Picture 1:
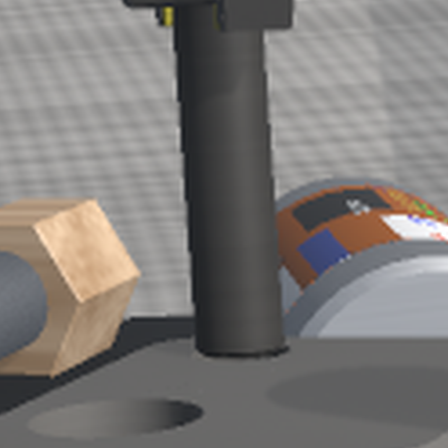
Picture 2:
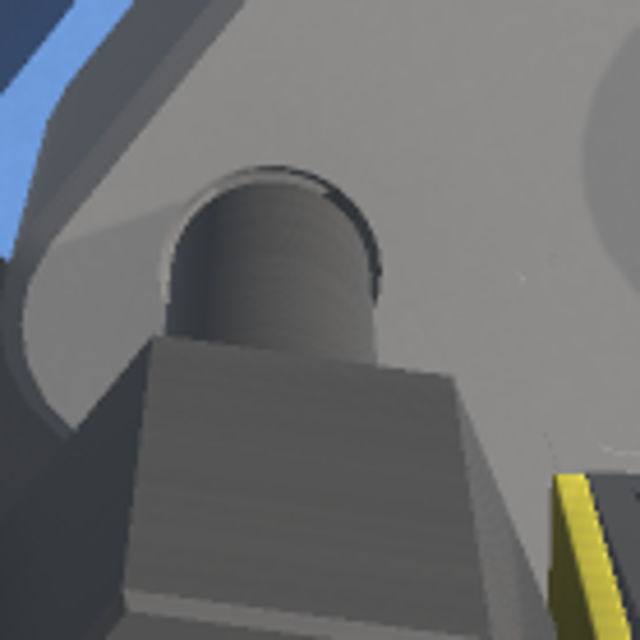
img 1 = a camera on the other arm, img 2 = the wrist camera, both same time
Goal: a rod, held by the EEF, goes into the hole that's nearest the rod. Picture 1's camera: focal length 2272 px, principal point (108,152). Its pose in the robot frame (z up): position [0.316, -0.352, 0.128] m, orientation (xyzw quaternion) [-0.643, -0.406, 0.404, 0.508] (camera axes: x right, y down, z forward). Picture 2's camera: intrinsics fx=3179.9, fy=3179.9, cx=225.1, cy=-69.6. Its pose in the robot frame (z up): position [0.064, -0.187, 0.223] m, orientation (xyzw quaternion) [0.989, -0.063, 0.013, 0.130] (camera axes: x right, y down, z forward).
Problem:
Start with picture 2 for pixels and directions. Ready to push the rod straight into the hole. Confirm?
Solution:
Yes. It's lined up and straight, so push it straight in.
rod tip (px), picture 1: (240,351)
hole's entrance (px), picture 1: (240,352)
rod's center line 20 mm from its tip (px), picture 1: (229,187)
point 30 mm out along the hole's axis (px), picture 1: (223,105)
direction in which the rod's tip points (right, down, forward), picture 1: [0.08, 0.99, 0.09]
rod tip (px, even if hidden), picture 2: (270,272)
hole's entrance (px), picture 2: (270,272)
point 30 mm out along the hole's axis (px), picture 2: (267,479)
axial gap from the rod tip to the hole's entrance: 0 mm
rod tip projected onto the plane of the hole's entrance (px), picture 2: (270,272)
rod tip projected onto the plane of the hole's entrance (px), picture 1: (240,352)
